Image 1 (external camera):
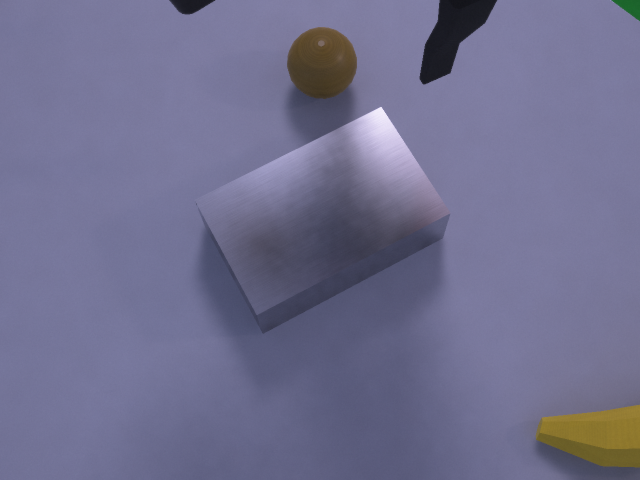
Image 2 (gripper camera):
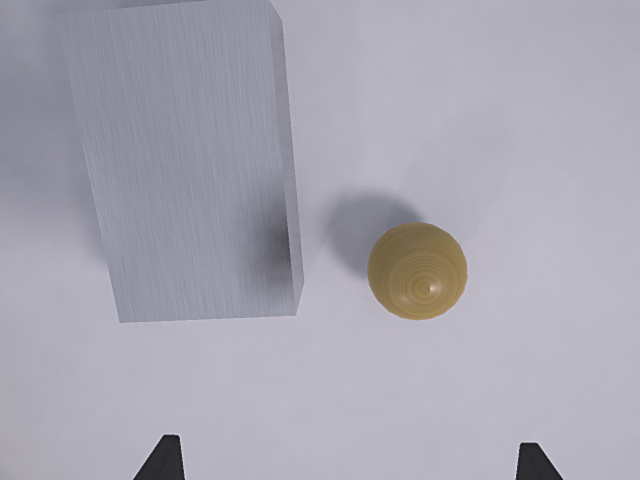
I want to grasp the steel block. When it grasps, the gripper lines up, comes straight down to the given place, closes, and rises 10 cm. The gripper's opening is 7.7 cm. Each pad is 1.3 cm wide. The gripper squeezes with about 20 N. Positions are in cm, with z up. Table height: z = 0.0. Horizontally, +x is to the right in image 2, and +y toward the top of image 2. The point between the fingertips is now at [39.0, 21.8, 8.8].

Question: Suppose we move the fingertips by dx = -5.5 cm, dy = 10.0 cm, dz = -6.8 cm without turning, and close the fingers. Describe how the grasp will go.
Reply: It swings in the fingers, since they grip too far from its center of mass.

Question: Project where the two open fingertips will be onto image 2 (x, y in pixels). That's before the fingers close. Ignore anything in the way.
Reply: [69, 49] and [298, 42]

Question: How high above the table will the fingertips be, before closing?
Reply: 2.0 cm
